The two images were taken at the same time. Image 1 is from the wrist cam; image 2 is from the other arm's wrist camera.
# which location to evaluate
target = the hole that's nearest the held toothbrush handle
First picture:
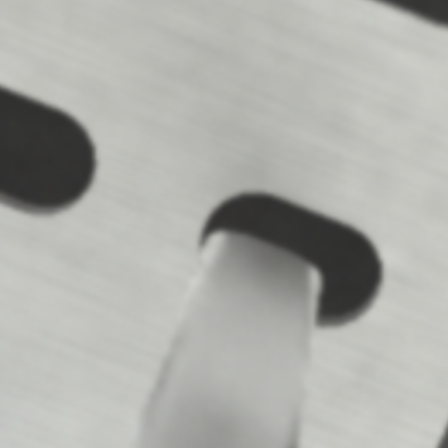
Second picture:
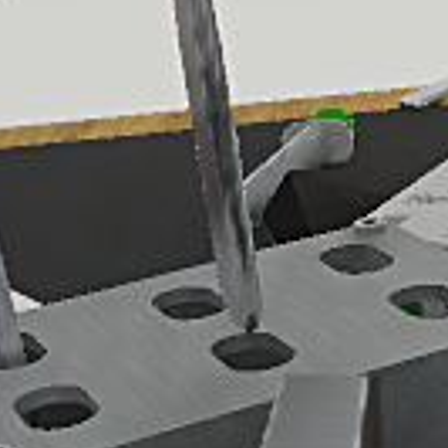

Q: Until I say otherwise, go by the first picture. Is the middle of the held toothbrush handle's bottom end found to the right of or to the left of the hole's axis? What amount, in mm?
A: left, 3 mm
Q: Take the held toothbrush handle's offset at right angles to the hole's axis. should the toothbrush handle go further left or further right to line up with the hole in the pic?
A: further right
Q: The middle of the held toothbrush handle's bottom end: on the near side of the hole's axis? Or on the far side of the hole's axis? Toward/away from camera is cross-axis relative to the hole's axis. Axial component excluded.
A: near side
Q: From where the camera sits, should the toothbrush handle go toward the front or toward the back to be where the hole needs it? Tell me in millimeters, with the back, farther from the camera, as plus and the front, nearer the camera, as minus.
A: +1 mm
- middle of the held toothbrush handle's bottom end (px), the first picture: [264, 254]
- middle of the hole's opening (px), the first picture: [291, 260]
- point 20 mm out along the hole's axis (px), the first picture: [278, 328]
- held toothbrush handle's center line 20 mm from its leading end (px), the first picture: [247, 323]
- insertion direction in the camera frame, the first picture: [0.00, -0.18, 0.98]
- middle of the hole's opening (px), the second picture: [252, 351]
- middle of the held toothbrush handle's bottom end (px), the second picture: [246, 325]
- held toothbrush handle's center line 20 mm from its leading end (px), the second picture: [227, 211]
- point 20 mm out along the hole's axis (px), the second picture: [233, 237]
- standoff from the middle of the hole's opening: 4 mm
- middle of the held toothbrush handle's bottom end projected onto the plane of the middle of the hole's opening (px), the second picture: [249, 345]
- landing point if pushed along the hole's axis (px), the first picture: [267, 244]
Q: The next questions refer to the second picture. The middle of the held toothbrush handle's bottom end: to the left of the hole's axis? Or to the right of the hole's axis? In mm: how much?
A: 0 mm
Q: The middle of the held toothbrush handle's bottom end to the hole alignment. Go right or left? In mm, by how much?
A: 0 mm
